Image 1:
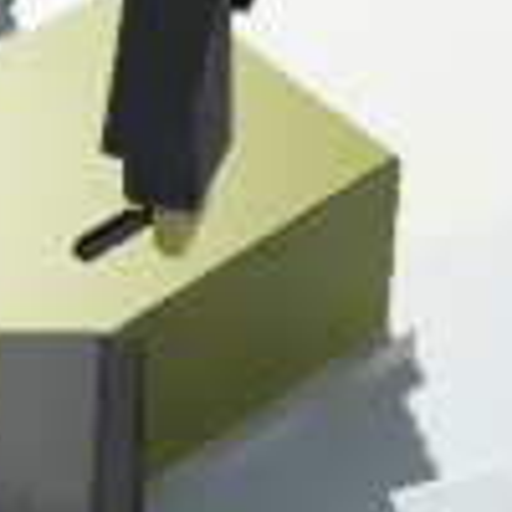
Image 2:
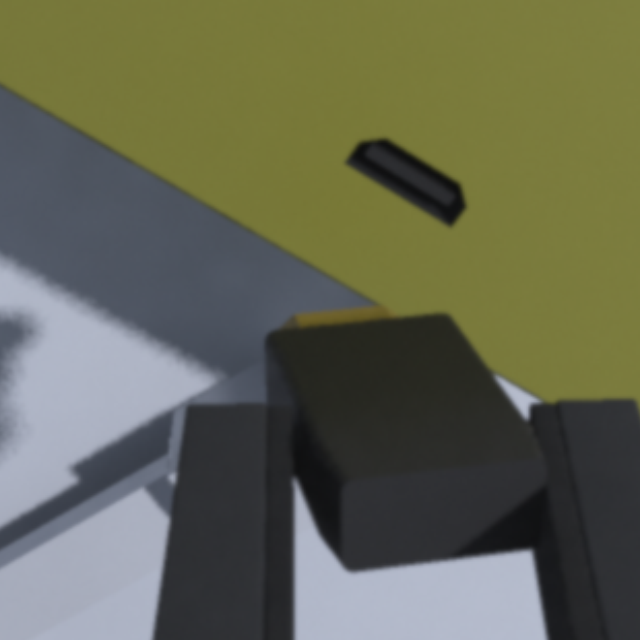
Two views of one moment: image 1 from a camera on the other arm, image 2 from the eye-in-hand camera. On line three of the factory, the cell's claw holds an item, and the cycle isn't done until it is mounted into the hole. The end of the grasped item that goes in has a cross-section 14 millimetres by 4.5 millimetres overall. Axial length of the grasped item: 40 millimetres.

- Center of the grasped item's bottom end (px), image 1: (180, 229)
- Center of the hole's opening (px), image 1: (113, 231)
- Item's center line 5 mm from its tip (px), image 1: (180, 198)
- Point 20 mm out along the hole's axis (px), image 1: (109, 126)
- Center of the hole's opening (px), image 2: (410, 178)
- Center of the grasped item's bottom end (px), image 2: (338, 327)
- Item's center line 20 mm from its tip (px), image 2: (385, 410)
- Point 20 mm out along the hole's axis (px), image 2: (426, 255)
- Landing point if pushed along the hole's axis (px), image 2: (334, 280)
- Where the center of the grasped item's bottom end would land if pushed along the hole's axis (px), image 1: (181, 289)
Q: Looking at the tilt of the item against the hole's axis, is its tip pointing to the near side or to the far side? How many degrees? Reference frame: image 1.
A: Near side, 11.1 deg
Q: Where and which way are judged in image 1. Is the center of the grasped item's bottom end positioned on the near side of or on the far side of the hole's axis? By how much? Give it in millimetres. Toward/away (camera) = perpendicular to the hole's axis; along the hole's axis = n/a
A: Near side, 12 mm
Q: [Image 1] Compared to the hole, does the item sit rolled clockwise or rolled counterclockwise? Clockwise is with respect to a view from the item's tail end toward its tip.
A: Counterclockwise
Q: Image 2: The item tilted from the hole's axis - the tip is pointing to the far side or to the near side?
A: Far side
